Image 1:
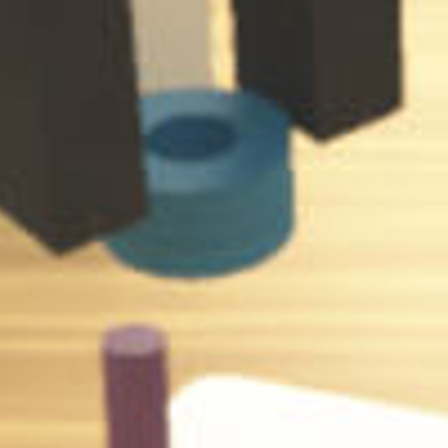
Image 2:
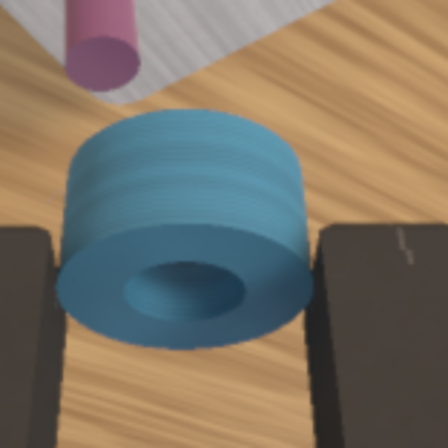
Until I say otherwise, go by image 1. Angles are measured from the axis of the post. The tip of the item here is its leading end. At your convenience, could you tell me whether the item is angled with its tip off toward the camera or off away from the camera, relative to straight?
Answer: Away

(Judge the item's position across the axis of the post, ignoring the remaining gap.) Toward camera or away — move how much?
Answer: 0.9 mm toward the camera.

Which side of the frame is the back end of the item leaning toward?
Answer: Left

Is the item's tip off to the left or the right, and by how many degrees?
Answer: The right, 2°

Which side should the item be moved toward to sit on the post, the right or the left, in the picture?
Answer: left

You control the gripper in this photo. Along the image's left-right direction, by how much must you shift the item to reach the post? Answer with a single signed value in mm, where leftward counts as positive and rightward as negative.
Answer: +6.8 mm

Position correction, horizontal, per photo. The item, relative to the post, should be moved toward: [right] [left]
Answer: Left
